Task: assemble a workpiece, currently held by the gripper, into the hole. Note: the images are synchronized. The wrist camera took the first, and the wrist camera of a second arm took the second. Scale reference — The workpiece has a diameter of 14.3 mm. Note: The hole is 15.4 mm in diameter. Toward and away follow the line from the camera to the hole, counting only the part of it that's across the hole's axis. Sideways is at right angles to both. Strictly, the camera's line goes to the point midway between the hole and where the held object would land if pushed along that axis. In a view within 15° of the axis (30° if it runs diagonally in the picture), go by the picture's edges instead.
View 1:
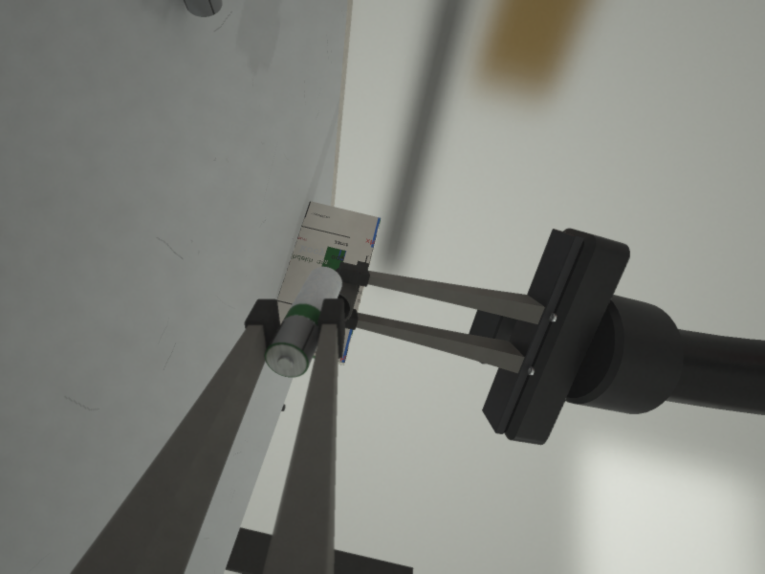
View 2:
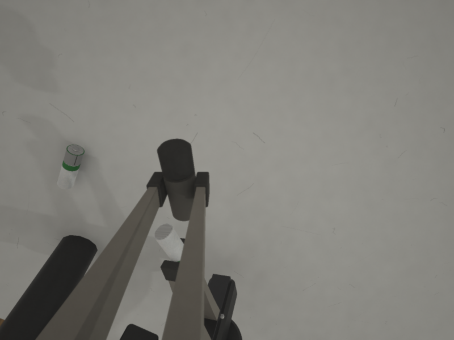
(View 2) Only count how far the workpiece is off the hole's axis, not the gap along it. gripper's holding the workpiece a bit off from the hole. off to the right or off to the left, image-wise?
to the left
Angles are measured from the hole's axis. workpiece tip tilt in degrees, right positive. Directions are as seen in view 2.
-13.3
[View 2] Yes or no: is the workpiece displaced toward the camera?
No
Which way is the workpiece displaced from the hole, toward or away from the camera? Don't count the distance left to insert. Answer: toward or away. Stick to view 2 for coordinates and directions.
away
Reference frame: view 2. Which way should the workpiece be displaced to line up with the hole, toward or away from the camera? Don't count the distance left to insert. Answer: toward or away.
toward
